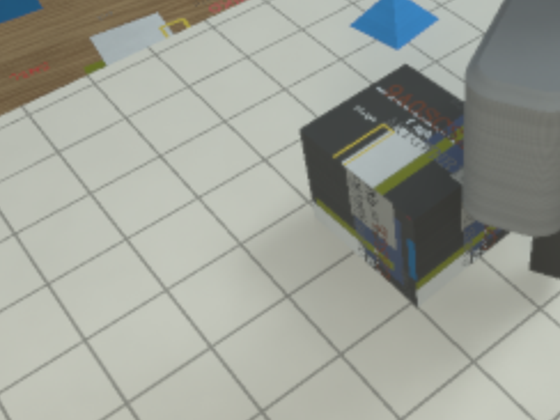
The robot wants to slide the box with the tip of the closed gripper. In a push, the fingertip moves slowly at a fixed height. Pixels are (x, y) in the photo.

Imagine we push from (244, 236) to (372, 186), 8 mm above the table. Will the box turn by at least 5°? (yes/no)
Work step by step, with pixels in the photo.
In the photo, it goes mostly right.
The center of mass is at (411, 181). Projected to the push's height, it's at (413, 211).
The push's line passes above the center of mass.
Pushing right, above the center of mass, turns it clockwise.
Answer: yes
